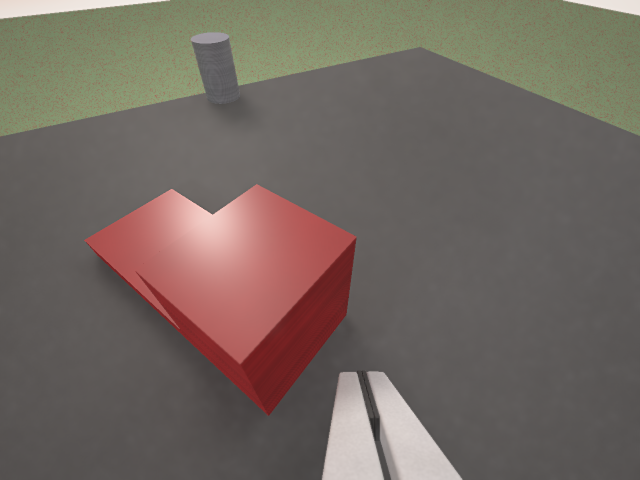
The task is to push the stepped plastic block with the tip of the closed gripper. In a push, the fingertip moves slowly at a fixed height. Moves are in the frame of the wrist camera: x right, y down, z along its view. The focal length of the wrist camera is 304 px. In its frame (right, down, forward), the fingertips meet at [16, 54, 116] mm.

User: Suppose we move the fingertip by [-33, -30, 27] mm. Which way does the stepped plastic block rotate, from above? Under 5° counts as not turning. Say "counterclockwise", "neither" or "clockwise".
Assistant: counterclockwise

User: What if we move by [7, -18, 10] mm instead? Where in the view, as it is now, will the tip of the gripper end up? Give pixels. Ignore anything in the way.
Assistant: [374, 324]
